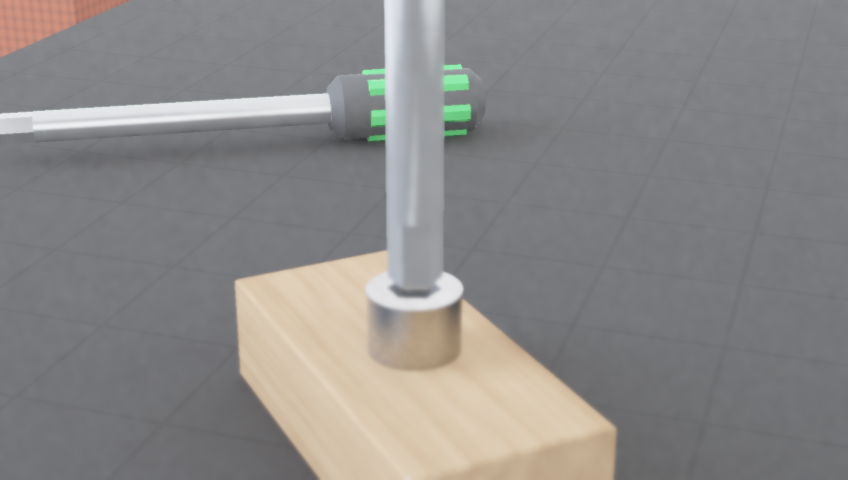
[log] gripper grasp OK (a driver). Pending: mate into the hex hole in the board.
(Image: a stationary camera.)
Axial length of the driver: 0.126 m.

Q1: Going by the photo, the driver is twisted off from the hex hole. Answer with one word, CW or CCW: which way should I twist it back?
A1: CW

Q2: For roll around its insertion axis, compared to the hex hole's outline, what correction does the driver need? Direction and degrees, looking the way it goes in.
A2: Clockwise 7°

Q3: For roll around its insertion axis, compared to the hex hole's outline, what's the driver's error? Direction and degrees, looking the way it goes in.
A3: Counterclockwise 7°

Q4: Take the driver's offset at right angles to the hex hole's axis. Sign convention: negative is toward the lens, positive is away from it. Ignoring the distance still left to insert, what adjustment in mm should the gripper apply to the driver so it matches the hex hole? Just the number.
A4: 12.1

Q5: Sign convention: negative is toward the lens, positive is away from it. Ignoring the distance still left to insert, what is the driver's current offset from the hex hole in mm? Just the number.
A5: -12.1
